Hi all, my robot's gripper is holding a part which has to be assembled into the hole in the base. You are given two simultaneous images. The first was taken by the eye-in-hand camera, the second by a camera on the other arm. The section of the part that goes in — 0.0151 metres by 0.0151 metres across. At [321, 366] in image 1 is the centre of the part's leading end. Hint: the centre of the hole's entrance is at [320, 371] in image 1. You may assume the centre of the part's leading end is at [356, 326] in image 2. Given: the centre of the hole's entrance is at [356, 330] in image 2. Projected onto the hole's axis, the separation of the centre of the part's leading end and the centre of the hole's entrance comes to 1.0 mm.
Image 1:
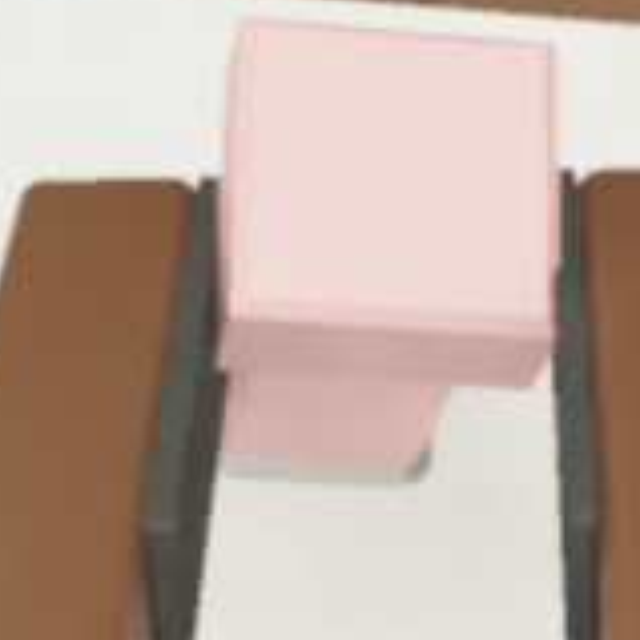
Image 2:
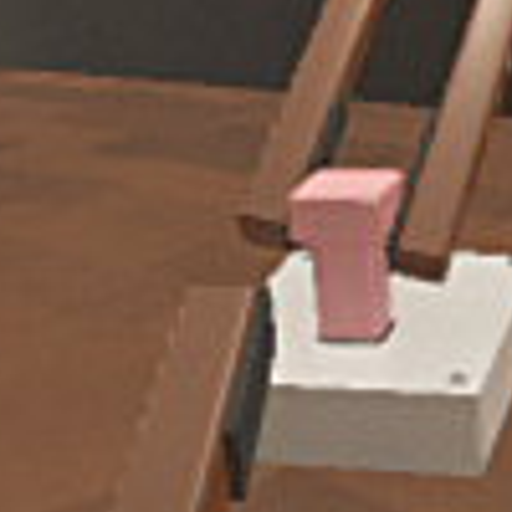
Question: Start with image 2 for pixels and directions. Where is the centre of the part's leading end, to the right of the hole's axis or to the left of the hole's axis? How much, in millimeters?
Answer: 0.0 mm
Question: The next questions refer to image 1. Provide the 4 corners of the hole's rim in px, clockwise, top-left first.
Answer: [211, 258], [432, 274], [431, 486], [203, 471]
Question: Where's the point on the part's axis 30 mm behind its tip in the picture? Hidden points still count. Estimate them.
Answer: [386, 205]
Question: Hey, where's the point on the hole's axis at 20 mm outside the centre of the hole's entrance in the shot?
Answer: [361, 269]
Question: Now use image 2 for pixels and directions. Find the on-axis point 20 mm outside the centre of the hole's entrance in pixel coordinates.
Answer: [350, 251]
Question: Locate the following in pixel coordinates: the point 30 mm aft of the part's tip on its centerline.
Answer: [346, 206]
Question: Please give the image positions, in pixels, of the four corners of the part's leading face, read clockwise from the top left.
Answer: [335, 313], [394, 315], [378, 340], [316, 337]
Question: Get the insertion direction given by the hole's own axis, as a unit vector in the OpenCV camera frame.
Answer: [0.06, 0.93, 0.36]
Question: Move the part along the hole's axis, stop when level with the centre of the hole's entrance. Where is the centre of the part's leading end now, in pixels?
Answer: [356, 330]
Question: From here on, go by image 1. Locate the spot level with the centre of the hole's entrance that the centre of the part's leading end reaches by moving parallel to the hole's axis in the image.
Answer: [320, 371]
